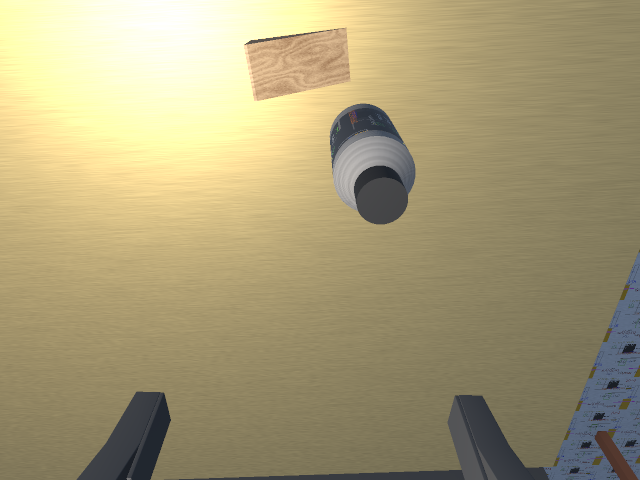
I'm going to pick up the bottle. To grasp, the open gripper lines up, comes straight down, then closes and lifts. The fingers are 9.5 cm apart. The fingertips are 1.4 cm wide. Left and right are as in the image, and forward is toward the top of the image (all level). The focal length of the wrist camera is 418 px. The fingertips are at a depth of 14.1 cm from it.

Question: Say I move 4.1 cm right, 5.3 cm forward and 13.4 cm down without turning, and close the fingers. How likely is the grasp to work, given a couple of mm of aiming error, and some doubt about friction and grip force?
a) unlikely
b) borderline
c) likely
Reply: a

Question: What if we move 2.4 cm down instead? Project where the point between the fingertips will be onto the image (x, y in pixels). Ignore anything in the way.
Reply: [311, 353]

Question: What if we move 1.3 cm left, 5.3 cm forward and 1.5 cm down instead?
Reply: [267, 249]

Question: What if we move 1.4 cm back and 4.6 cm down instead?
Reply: [312, 340]

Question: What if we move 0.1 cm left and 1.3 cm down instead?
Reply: [308, 378]

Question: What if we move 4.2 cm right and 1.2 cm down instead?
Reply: [425, 378]

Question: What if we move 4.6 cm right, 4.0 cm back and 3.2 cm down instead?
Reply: [414, 405]
